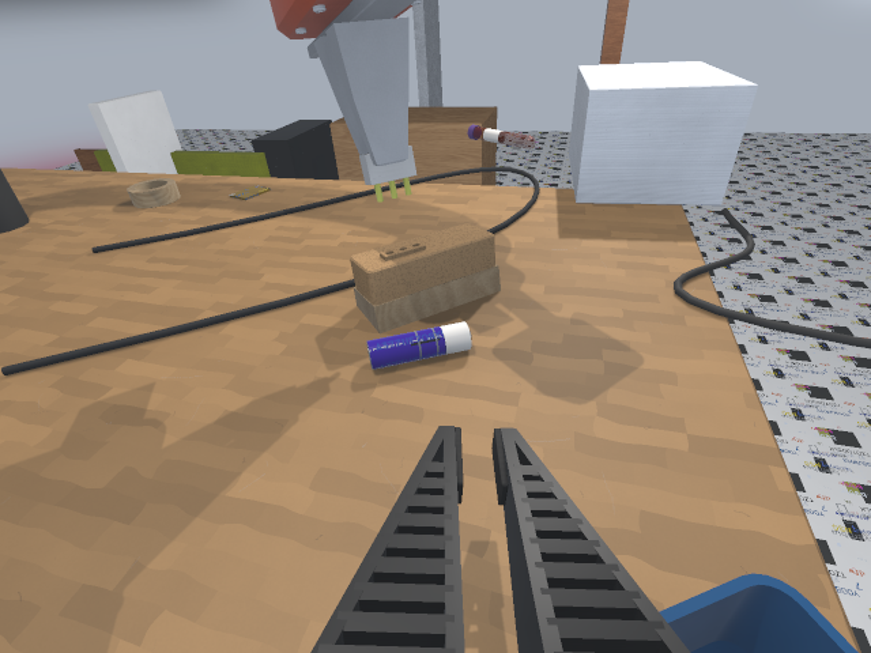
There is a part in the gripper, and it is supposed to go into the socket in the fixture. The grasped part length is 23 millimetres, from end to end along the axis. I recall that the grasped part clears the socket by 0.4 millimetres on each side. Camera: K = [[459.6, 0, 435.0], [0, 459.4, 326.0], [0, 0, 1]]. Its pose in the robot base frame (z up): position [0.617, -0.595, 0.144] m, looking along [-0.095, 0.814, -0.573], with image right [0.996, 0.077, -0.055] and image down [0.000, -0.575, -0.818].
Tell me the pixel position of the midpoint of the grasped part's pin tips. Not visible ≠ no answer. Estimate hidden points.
(394, 198)

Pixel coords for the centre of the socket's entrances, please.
(402, 248)

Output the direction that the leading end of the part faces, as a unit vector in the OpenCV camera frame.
[0.17, 0.90, 0.39]

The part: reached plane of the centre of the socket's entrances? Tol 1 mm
no

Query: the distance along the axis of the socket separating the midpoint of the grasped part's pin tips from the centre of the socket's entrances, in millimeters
27.6 mm

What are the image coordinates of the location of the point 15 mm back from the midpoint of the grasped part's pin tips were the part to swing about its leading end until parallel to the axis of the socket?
(390, 168)

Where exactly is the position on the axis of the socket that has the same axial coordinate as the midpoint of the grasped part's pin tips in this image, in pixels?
(395, 198)

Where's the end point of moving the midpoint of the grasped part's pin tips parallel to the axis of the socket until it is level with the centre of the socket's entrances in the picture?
(402, 248)

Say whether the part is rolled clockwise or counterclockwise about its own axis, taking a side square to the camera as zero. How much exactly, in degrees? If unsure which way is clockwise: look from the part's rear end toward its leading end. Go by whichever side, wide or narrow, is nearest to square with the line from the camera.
counterclockwise, 22°

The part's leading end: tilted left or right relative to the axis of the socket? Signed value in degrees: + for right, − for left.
3

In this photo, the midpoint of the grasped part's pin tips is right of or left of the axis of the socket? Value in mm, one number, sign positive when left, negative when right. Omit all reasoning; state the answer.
0.2

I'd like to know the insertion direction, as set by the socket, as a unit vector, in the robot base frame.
[0.05, -0.08, -1.00]

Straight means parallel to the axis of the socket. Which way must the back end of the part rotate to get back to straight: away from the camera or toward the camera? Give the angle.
Toward the camera, 7°

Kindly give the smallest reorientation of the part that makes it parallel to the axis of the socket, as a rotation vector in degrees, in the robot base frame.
[6, 4, 0]
